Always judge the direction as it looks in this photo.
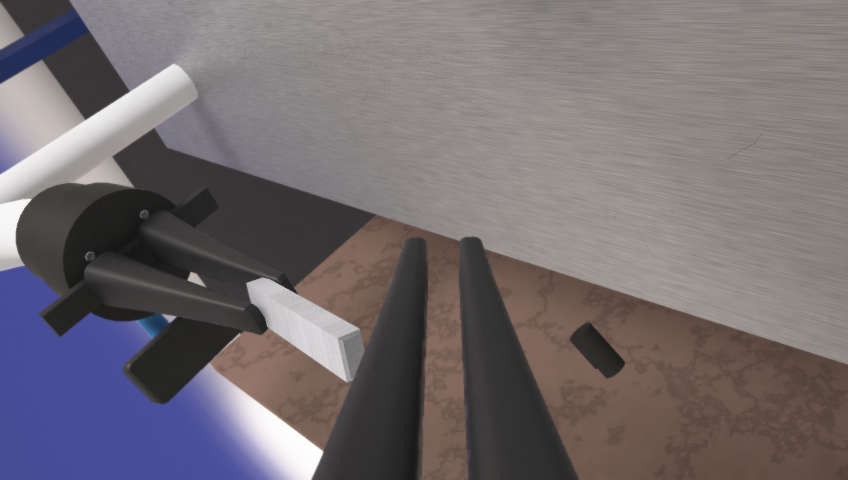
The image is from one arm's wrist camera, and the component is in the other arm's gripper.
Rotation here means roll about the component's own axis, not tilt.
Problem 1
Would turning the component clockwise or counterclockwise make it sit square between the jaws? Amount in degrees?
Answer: counterclockwise, 20.3°
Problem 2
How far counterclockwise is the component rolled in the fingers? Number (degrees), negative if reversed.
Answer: -20.3
